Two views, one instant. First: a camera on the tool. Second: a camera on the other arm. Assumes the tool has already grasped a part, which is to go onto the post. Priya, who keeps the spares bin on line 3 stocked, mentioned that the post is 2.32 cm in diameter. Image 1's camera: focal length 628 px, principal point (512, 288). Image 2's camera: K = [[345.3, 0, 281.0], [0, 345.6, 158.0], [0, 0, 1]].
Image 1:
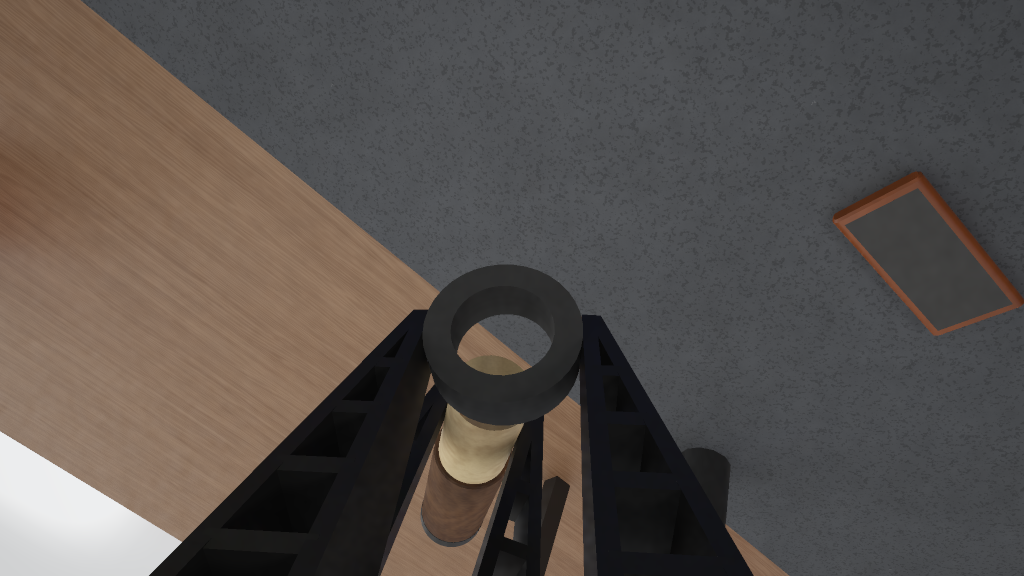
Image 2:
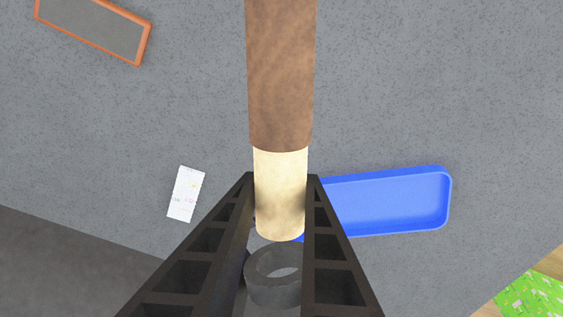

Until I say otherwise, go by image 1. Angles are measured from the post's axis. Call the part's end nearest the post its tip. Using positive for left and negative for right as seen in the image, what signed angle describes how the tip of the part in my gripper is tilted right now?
-12°

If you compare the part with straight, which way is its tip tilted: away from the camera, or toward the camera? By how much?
Away from the camera, 5 degrees

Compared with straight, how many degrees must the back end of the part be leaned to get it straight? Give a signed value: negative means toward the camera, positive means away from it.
+5°

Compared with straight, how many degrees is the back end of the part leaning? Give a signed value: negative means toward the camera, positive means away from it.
-5°
